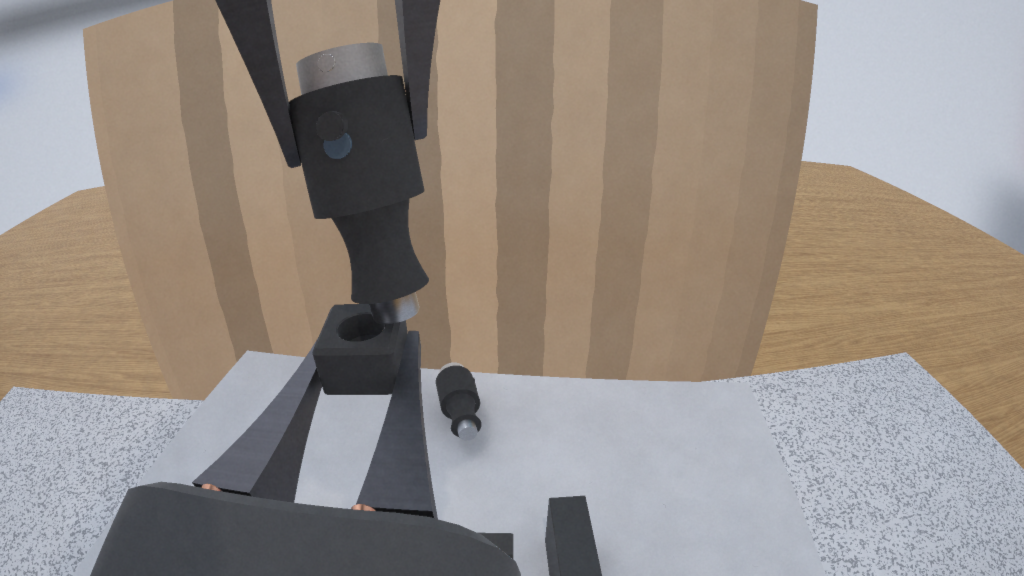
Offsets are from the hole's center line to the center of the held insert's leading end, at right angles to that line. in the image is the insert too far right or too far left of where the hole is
too far right
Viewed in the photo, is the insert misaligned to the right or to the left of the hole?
Right
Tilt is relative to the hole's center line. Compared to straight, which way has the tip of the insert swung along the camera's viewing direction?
Toward the camera
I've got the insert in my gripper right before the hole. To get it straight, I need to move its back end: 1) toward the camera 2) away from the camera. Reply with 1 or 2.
1
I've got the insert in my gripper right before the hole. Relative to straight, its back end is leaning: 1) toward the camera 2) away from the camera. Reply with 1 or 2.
2
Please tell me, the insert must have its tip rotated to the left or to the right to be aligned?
To the left.
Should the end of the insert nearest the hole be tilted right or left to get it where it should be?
left
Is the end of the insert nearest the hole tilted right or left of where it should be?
right
